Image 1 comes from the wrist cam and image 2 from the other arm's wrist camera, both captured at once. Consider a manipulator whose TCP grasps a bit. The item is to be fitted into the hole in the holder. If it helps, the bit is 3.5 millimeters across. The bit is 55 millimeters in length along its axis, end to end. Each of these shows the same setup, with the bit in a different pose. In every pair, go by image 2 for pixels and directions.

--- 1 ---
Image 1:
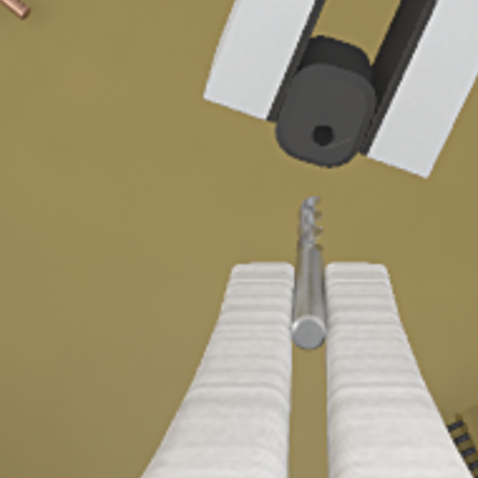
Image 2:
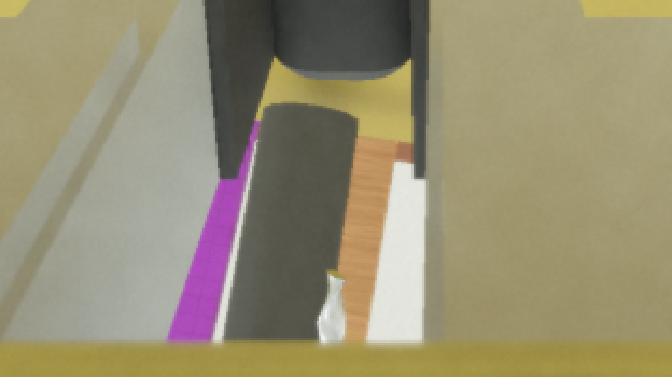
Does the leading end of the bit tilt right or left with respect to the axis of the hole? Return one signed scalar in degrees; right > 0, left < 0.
7
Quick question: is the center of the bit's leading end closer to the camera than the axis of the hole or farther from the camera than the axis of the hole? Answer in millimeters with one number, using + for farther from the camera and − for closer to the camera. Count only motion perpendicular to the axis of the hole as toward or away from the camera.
-1.8
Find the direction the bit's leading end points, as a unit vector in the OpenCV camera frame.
[0.10, -0.99, -0.05]

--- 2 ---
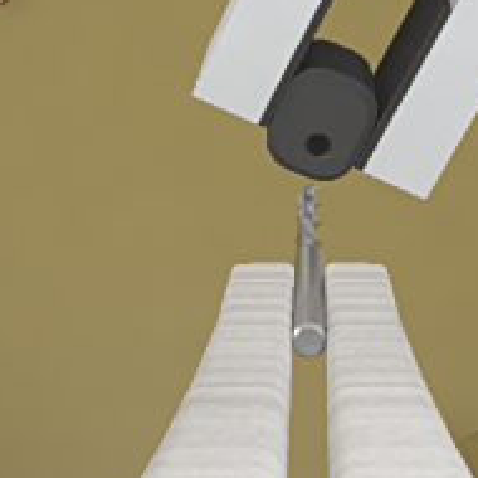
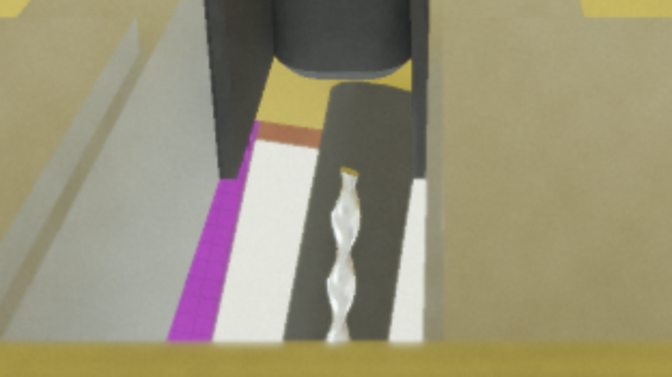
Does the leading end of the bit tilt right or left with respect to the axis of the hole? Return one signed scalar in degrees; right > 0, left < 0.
5
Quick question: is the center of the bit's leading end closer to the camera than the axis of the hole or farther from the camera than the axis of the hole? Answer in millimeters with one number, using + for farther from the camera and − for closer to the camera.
0.3
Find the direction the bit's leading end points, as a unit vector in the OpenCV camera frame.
[0.08, -0.99, -0.11]
